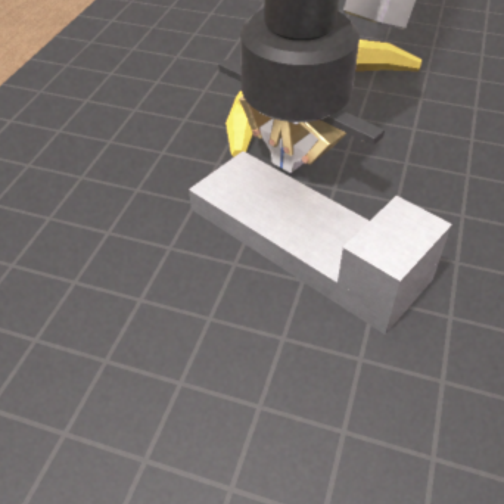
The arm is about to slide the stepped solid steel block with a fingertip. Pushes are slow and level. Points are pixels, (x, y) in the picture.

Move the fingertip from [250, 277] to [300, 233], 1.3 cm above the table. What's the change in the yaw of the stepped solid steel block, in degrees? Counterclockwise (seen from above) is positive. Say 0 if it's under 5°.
-14
